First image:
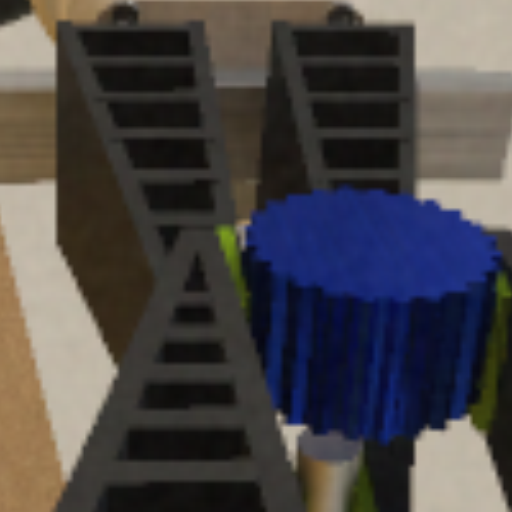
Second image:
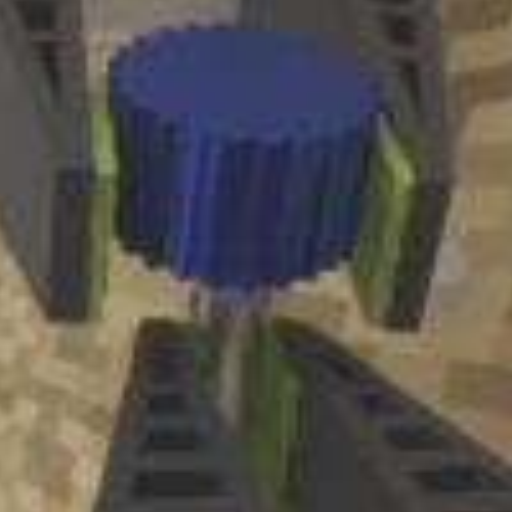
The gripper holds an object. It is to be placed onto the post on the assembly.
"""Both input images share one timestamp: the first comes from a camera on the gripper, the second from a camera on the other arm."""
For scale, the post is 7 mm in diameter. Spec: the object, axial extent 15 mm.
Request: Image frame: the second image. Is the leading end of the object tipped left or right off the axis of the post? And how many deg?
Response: 1° left
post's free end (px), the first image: [330, 443]
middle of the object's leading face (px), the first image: [358, 372]
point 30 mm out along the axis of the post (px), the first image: [359, 183]
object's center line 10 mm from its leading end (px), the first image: [367, 286]
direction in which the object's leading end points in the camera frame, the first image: [0.01, 0.89, 0.45]
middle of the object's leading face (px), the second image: [227, 217]
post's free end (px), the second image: [238, 291]
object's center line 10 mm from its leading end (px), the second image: [239, 126]
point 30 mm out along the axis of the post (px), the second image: [273, 11]
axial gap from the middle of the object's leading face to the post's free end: 8.6 mm
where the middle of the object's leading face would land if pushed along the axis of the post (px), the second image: [217, 292]
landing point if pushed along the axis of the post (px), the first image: [349, 441]
